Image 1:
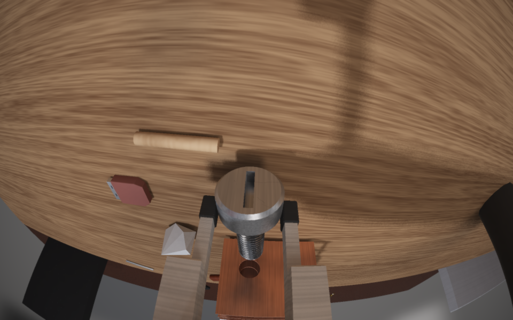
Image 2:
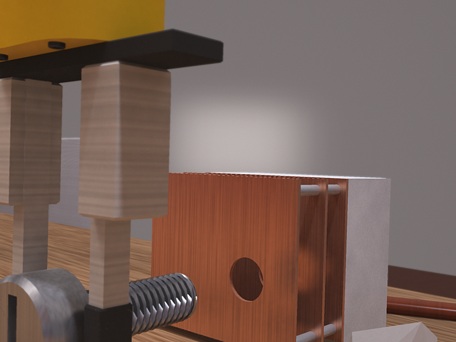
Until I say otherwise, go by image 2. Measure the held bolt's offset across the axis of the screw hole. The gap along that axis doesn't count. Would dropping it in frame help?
No

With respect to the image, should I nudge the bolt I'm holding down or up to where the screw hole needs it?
up

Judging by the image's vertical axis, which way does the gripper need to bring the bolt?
Up

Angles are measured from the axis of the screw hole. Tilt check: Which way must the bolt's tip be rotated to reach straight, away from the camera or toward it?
The tip must be rotated 3° toward the camera.
